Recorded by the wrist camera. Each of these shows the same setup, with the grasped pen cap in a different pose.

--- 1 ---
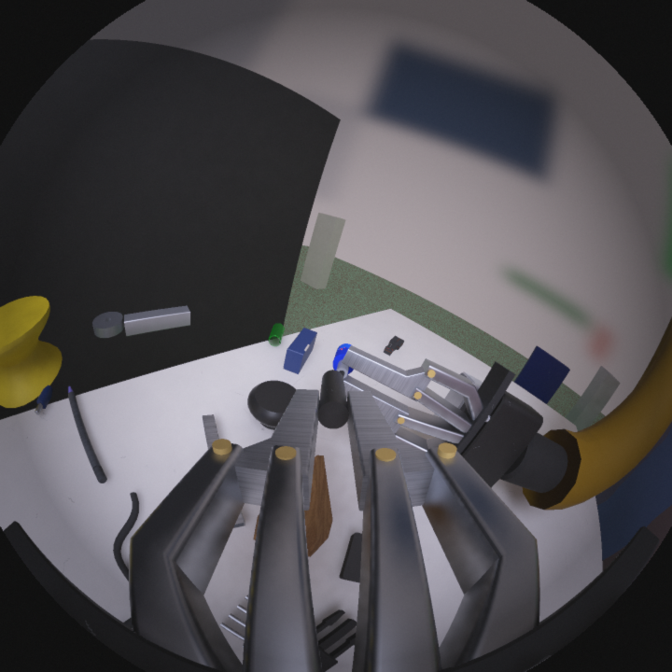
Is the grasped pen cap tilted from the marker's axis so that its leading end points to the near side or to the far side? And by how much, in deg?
5.7° to the far side
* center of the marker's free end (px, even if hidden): (340, 379)
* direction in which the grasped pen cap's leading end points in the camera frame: [-0.02, -0.13, 0.99]

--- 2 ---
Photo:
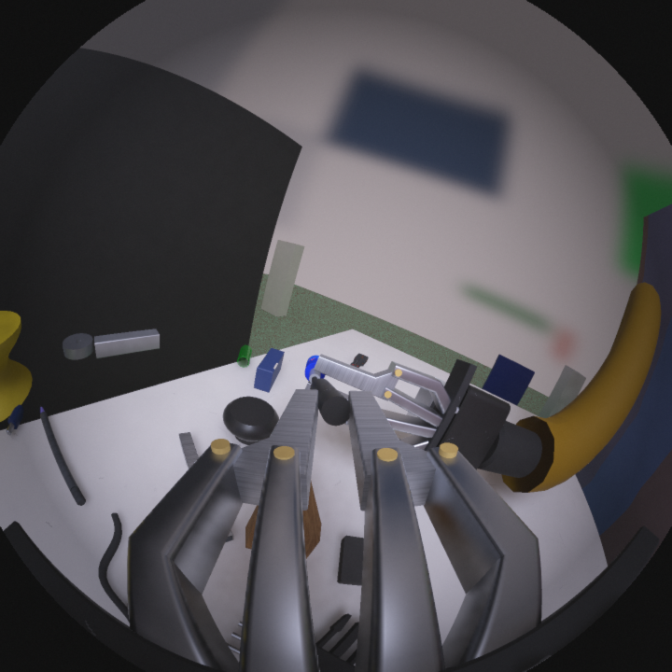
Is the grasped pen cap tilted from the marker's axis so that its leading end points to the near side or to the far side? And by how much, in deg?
6.9° to the far side
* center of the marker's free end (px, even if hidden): (314, 383)
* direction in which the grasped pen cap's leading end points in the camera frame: [-0.20, 0.02, 0.98]

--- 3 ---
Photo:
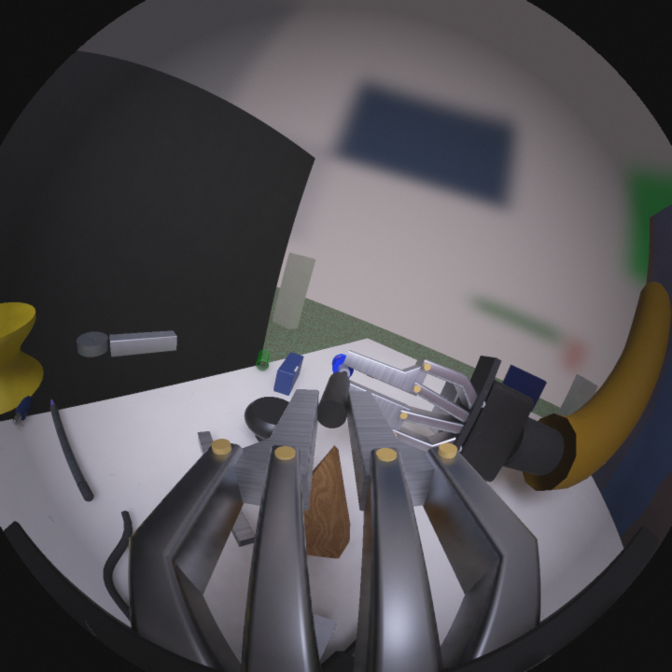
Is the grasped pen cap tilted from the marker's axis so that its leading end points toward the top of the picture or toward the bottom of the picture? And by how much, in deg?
3.5° up
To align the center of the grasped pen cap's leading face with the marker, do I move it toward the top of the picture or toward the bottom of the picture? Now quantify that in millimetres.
1 mm up
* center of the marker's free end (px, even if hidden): (345, 377)
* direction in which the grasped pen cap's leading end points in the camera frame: [0.08, -0.10, 0.99]

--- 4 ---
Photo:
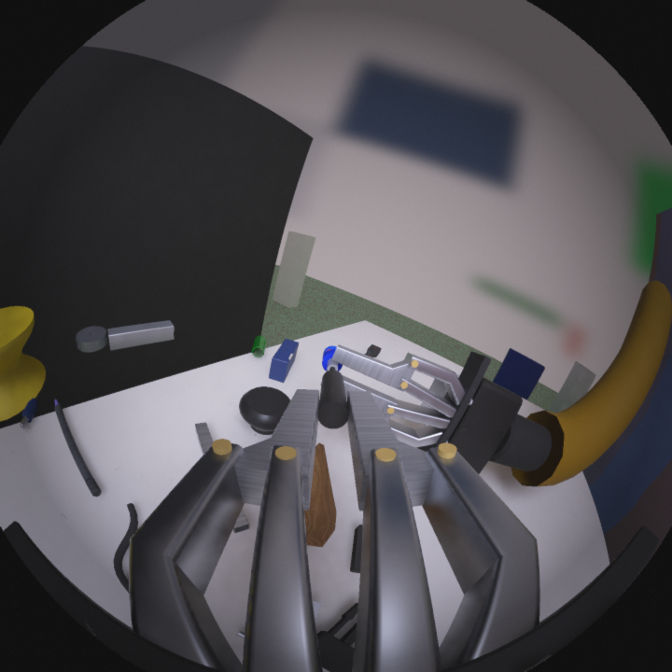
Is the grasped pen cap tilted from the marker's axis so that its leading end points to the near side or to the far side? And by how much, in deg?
0.0°
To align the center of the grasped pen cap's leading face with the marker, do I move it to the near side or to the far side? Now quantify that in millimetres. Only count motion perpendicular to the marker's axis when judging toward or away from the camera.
0 mm
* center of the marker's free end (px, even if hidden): (332, 374)
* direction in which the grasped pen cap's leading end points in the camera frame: [-0.02, -0.13, 0.99]

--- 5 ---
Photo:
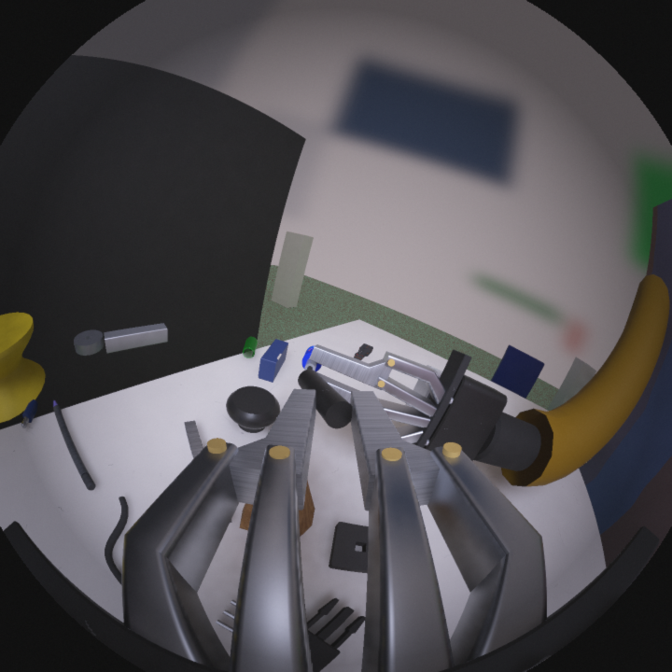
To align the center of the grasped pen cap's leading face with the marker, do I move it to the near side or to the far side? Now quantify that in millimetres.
2 mm to the far side
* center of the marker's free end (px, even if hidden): (308, 373)
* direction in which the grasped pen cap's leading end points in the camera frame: [-0.38, -0.15, 0.91]

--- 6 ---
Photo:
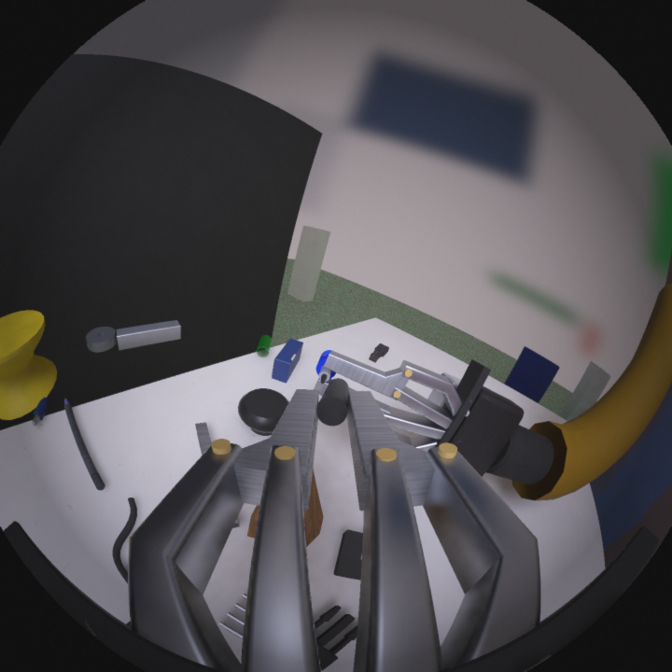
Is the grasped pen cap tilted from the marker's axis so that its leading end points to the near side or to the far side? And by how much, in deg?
9.8° to the far side
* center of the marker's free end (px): (322, 382)
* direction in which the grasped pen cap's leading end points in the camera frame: [0.06, 0.02, 1.00]
